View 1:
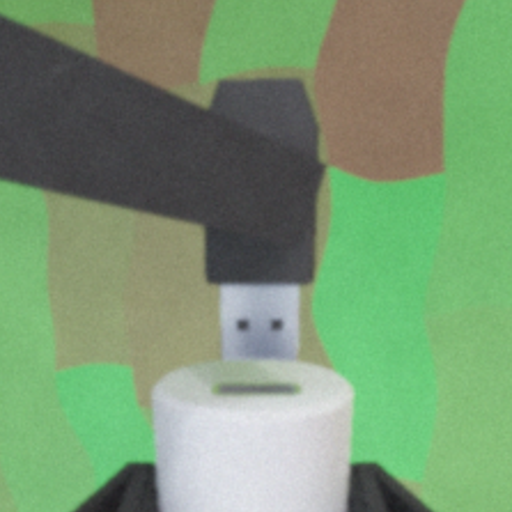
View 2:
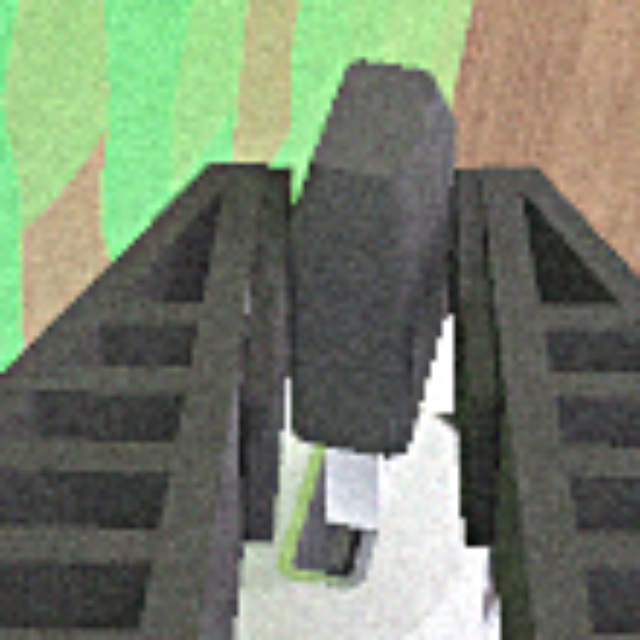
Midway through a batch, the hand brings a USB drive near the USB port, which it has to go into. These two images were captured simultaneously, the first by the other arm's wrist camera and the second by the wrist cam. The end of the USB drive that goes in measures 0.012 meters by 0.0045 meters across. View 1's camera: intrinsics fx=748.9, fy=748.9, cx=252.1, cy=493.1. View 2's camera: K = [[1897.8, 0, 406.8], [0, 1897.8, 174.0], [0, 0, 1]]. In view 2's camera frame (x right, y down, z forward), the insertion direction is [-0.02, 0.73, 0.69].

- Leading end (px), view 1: [259, 357]
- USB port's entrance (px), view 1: [256, 389]
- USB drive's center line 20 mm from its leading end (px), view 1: [260, 225]
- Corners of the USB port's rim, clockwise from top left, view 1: [219, 384], [293, 384], [295, 393], [218, 393]
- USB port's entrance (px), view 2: [337, 512]
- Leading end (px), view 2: [369, 469]
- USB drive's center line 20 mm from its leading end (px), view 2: [372, 304]
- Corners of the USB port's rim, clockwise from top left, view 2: [325, 448], [383, 459], [350, 579], [289, 568]
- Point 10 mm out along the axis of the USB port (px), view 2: [337, 437]
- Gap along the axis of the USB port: 6 mm
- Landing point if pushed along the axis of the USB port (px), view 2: [369, 513]
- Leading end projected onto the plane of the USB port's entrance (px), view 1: [259, 393]
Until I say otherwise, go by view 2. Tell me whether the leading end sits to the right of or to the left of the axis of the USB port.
Right
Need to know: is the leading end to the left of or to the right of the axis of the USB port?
Right
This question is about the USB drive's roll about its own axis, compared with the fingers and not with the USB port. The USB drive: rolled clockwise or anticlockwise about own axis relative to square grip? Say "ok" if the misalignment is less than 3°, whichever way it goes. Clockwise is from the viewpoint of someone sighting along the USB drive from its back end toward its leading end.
Clockwise
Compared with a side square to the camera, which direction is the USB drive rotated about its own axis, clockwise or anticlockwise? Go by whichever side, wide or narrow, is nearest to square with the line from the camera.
Clockwise
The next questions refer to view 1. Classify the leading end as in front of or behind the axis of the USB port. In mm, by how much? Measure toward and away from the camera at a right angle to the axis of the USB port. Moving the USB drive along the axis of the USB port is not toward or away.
In front, 3 mm
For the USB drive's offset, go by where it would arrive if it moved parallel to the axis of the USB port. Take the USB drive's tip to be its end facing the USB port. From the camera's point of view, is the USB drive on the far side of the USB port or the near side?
The near side
